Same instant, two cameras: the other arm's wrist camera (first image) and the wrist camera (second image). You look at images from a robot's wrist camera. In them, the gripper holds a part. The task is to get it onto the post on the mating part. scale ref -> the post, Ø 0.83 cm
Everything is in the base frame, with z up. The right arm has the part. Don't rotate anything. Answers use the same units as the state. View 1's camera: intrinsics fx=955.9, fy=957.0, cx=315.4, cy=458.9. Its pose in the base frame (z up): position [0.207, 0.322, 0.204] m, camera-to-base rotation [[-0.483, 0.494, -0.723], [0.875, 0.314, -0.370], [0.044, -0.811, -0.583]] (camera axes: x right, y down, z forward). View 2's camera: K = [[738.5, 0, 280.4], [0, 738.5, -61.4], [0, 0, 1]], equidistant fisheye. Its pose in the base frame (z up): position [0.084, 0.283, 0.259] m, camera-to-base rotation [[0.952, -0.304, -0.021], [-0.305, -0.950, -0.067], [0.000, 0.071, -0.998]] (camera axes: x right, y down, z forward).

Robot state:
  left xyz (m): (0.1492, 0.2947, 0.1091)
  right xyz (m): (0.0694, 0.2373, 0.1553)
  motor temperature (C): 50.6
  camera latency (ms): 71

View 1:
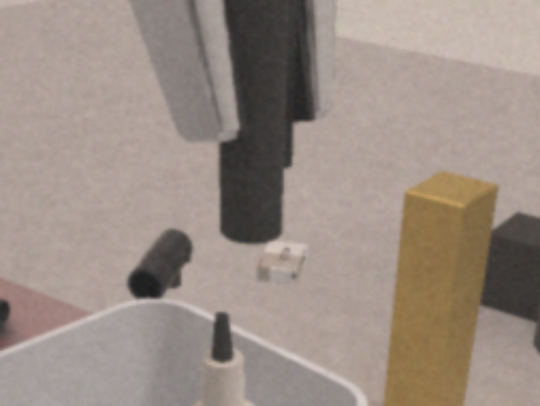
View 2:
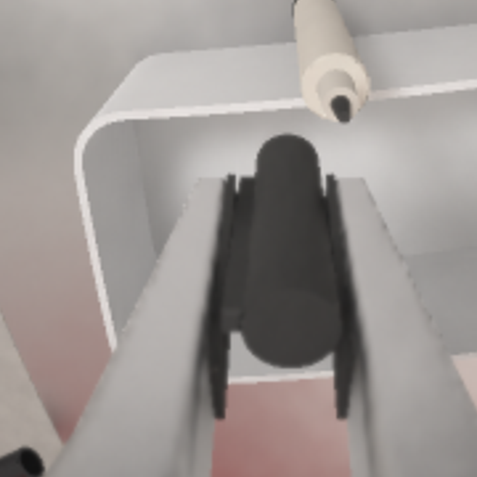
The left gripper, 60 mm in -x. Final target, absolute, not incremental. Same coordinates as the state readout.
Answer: (0.0892, 0.2947, 0.1091)
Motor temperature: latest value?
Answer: 50.6 C
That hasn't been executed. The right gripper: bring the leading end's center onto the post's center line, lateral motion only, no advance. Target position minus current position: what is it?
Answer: (0.0116, 0.0013, 0.0000)
